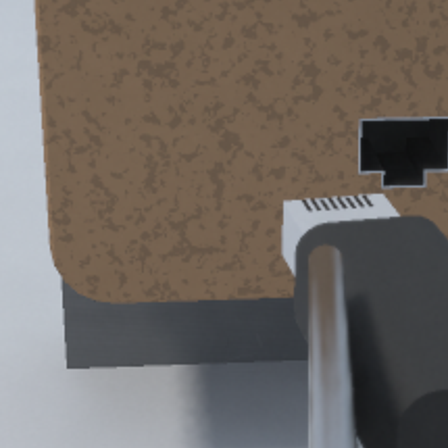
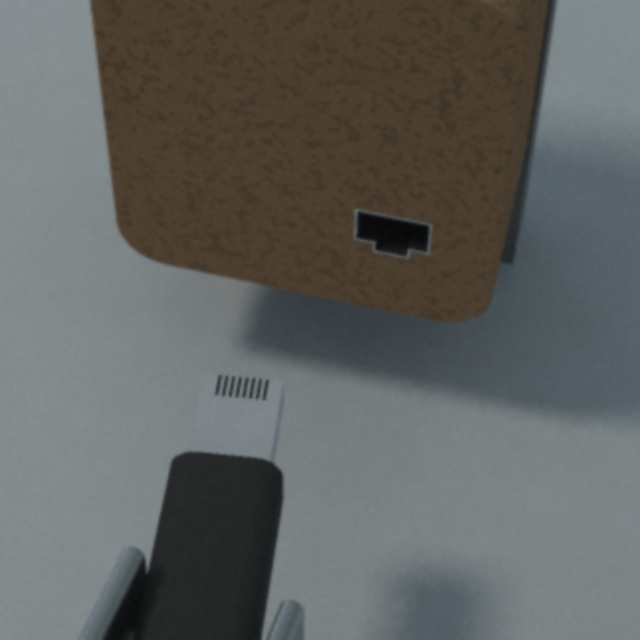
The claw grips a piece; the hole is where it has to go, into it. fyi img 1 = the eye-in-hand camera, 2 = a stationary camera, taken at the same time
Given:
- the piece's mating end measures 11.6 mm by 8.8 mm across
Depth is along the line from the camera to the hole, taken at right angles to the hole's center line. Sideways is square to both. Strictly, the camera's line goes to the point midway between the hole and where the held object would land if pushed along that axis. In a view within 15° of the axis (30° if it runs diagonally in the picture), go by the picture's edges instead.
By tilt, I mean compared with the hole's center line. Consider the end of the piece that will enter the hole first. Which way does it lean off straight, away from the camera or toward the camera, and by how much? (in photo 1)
Toward the camera, 5°
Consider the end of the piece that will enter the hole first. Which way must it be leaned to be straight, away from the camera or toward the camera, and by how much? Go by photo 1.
Away from the camera, 5°
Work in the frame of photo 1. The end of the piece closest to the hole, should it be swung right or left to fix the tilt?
It should be swung right.
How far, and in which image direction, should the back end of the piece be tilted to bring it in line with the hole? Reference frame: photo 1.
6° to the left
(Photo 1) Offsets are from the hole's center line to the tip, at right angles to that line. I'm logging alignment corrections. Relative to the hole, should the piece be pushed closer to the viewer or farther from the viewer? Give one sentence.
It should be pushed farther from the viewer.
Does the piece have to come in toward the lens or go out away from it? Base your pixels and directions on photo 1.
out
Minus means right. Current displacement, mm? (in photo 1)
12.2 mm
